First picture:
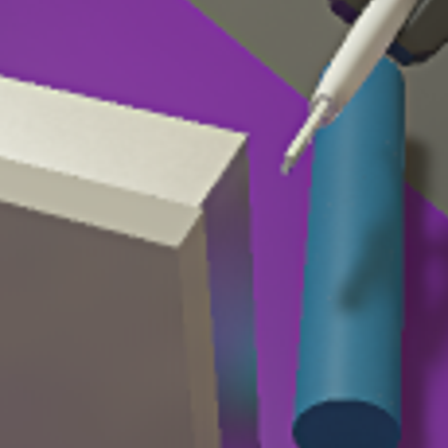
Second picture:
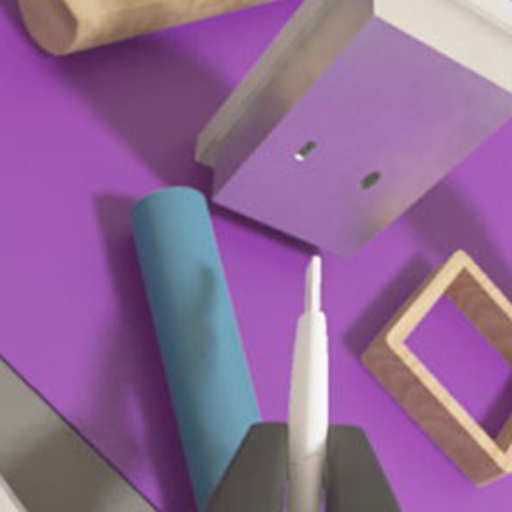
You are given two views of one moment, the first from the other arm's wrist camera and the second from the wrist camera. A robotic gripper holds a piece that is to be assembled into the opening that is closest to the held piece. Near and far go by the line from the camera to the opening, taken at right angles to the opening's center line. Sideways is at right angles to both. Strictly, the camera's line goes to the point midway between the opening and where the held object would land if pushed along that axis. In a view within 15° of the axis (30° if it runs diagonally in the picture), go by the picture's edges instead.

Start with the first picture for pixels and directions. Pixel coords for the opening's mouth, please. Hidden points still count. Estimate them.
(199, 323)
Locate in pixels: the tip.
(286, 164)
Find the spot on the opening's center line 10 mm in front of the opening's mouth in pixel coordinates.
(232, 271)
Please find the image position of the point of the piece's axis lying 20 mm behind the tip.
(346, 73)
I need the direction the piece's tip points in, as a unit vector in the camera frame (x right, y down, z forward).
[-0.45, 0.70, -0.55]
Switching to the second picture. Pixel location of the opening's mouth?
(306, 150)
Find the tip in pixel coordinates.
(313, 263)
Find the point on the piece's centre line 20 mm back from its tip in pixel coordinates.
(309, 365)
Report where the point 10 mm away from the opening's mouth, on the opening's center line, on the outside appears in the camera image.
(304, 194)
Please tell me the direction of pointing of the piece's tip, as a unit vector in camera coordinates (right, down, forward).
[0.04, -0.88, 0.47]
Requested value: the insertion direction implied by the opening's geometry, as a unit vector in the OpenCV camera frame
[0.03, -0.90, 0.43]
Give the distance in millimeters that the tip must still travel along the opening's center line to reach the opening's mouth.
27.1 mm
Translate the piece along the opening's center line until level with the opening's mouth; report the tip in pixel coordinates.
(317, 136)
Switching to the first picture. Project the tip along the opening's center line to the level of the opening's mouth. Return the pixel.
(199, 300)
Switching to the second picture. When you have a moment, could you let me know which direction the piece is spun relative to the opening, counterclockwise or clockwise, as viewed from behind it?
Counterclockwise
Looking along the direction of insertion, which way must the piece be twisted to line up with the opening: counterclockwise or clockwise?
clockwise
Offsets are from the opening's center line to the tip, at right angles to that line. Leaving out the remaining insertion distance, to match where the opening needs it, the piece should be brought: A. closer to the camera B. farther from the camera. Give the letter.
B
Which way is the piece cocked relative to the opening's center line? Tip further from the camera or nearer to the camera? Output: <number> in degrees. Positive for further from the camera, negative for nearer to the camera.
3
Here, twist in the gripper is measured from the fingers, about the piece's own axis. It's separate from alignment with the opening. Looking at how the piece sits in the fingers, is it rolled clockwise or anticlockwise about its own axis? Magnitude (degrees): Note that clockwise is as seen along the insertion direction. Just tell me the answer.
Clockwise, 16°
